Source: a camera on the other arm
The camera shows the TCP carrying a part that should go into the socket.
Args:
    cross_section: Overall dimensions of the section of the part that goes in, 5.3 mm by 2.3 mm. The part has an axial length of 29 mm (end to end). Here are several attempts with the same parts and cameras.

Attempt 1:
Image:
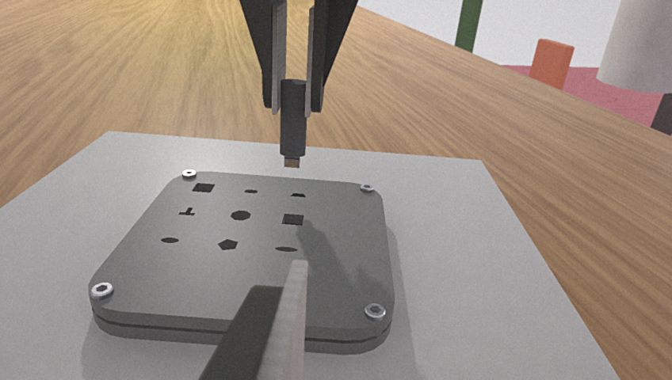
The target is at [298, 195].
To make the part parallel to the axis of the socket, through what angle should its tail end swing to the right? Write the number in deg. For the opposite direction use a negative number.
0

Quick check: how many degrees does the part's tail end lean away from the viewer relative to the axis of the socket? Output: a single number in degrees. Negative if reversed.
0

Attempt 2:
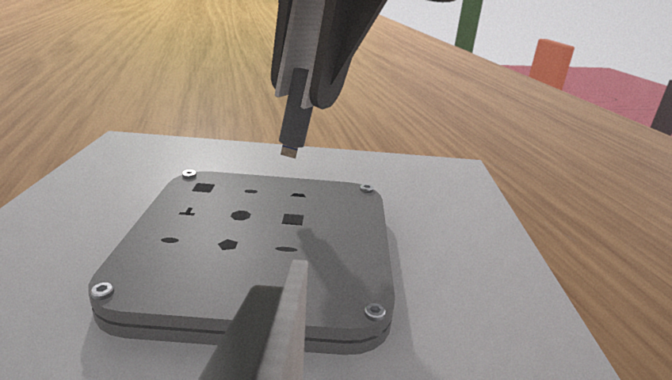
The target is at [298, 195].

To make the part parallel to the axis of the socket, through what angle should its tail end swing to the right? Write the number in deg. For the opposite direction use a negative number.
-10

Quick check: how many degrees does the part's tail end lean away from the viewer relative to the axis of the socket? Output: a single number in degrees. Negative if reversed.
-1

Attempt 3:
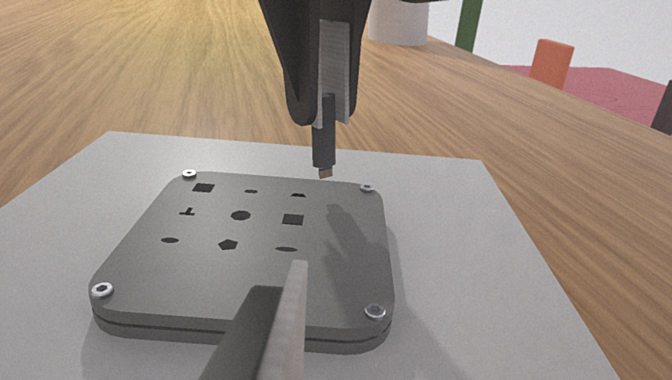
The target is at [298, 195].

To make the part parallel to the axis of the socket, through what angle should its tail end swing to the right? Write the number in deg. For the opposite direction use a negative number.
4

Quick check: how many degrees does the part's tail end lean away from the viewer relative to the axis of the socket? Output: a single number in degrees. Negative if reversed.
3

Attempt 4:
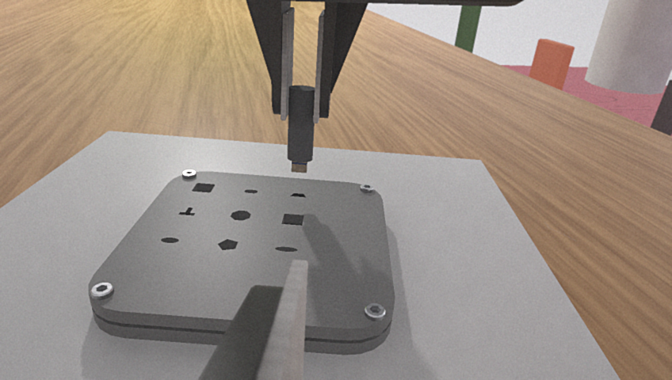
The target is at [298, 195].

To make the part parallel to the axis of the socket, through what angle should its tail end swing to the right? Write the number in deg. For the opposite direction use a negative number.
0

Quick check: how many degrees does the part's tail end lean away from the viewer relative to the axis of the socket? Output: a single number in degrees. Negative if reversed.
0

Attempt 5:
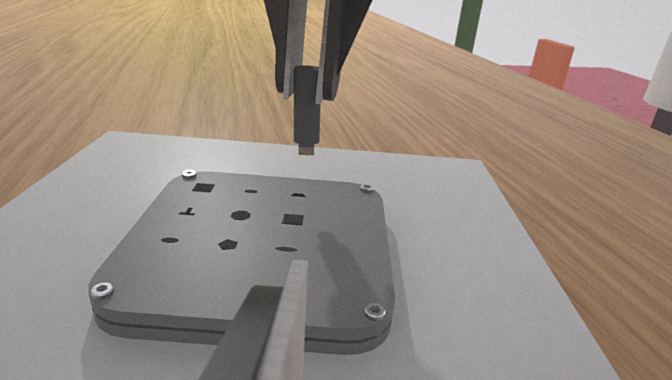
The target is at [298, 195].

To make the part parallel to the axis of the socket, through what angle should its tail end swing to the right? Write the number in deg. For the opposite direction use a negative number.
2

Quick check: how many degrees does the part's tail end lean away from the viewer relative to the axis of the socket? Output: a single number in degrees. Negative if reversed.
-2

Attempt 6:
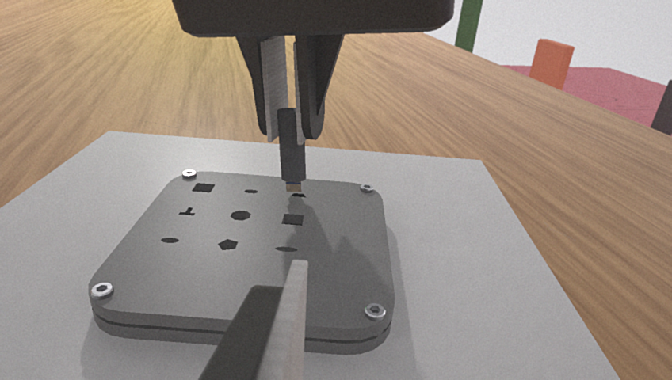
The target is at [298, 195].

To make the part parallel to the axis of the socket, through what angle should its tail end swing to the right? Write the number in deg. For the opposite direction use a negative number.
4

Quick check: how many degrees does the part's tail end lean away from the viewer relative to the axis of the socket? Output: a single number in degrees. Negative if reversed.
1

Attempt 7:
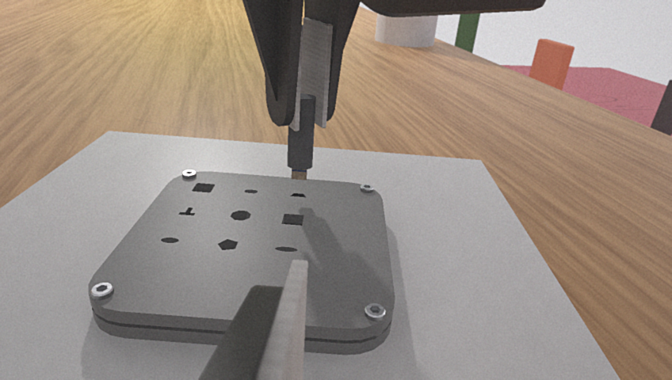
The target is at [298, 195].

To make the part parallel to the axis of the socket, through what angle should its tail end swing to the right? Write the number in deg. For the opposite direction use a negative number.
0

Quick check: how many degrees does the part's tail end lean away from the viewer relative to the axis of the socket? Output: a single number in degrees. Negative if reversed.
0

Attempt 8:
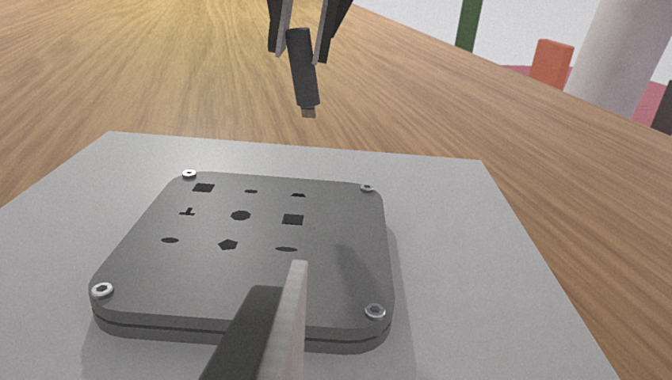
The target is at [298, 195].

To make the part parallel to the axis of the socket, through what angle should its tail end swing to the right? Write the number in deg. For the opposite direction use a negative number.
11

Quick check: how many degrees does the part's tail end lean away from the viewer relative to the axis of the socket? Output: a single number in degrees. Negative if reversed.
-1
